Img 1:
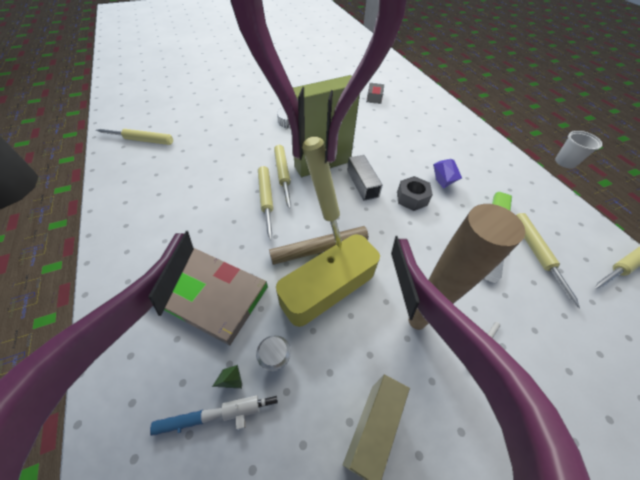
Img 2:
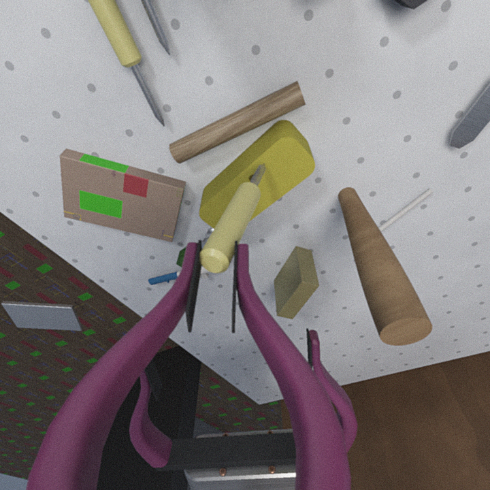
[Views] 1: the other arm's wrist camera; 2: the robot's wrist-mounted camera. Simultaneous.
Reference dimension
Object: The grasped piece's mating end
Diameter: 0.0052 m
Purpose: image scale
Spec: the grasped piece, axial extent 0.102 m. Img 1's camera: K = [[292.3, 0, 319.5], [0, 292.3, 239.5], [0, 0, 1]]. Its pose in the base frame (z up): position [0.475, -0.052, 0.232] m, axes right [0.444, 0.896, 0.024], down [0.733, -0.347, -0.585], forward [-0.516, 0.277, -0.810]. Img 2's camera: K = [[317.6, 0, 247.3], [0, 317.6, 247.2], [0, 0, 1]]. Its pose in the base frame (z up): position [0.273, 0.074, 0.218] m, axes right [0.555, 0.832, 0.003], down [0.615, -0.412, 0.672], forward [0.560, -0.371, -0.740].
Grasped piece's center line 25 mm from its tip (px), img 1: [335, 229]
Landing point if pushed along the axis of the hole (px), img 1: [340, 249]
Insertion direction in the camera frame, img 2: [0.00, -0.67, 0.74]
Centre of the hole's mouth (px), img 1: [330, 259]
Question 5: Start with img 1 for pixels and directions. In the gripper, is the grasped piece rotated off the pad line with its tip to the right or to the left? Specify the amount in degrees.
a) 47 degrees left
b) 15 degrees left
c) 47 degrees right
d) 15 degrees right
d
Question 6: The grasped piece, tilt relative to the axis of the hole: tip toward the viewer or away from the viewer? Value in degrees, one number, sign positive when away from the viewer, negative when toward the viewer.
-4
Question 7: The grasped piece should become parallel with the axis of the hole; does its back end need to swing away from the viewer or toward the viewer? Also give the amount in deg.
4 degrees toward
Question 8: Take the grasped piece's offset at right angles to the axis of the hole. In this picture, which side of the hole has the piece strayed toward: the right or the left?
It has strayed toward the right.
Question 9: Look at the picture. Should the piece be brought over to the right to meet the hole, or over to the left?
left
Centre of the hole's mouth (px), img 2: [253, 179]
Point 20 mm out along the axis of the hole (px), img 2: [254, 195]
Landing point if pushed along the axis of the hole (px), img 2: [264, 163]
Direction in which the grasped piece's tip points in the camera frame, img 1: [0.22, 0.65, 0.73]
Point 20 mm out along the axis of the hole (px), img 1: [332, 246]
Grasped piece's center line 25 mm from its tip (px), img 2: [255, 180]
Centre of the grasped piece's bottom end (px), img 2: [264, 163]
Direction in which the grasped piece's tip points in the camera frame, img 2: [0.25, -0.60, 0.76]
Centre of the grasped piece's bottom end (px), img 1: [340, 249]
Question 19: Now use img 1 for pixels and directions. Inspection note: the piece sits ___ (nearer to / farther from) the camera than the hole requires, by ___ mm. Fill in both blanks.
Farther from, 11.7 mm
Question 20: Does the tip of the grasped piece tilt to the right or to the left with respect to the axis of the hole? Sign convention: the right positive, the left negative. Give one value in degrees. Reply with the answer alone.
15
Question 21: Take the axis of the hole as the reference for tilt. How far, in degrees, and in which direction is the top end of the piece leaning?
15° to the left
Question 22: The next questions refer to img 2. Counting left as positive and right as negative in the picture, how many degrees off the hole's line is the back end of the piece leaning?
14°
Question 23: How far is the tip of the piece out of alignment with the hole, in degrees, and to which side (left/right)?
14 degrees, right
